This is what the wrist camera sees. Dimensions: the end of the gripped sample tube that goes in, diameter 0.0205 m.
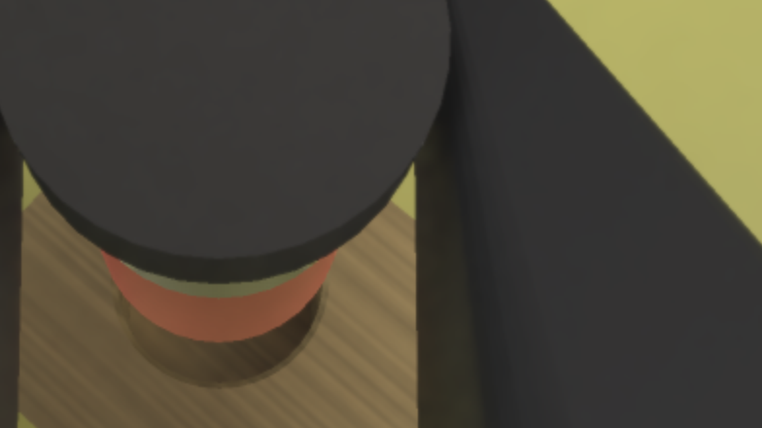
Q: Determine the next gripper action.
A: It's lined up and straight, so slide it straight in.
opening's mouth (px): (220, 275)
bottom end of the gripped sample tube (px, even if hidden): (219, 221)
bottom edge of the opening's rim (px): (219, 381)
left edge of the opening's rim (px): (117, 274)
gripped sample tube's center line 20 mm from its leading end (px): (219, 163)
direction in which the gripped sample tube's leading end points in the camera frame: [-0.03, 0.36, 0.93]
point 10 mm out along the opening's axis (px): (220, 256)
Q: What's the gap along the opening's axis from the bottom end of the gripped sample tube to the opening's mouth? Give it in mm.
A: Unclear from nearly end-on: roughly 16 to 32 mm. A look from the side would help.
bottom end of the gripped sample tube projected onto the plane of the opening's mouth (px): (219, 272)
